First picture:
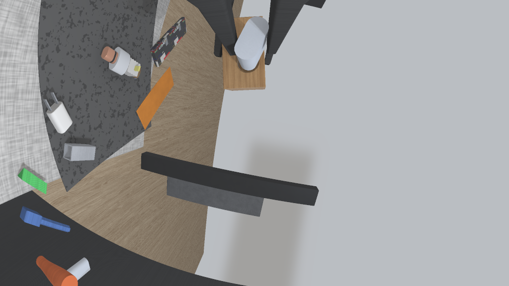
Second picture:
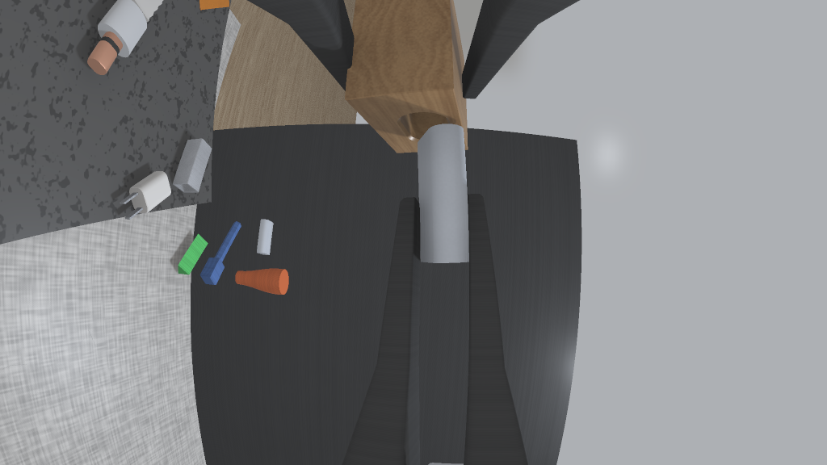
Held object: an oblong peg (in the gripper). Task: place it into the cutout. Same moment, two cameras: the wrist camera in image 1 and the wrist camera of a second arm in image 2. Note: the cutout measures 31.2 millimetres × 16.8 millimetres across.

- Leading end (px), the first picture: (252, 54)
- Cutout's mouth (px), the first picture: (247, 52)
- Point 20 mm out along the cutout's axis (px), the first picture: (244, 46)
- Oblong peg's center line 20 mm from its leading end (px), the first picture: (252, 48)
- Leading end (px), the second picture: (439, 136)
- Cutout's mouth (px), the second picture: (427, 129)
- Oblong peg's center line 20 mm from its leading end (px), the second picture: (441, 187)
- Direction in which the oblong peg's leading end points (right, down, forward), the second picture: [-0.02, -1.00, 0.06]
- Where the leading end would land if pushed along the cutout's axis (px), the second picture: (439, 130)
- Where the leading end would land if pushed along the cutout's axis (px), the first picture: (252, 54)
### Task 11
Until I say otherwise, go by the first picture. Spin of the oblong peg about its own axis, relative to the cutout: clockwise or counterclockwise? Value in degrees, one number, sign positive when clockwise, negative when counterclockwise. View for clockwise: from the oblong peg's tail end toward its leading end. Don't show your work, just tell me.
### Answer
27
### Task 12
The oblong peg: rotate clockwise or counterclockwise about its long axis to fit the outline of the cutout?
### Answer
Counterclockwise
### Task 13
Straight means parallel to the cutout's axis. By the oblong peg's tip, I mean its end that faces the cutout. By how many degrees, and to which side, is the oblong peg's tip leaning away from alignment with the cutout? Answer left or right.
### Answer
2 degrees, left
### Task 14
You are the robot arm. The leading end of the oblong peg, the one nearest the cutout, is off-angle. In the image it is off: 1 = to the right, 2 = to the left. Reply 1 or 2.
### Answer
2
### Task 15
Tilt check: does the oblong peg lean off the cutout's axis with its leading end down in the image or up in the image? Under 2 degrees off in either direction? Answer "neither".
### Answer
neither
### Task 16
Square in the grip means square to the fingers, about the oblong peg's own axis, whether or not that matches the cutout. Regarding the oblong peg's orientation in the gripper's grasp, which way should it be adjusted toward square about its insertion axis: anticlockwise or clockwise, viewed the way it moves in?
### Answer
Anticlockwise
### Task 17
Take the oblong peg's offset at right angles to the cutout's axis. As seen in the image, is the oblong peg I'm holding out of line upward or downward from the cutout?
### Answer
downward
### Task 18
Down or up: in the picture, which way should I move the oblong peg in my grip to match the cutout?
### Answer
up
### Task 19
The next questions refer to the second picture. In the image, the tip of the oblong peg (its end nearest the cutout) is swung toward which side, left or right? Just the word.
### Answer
left
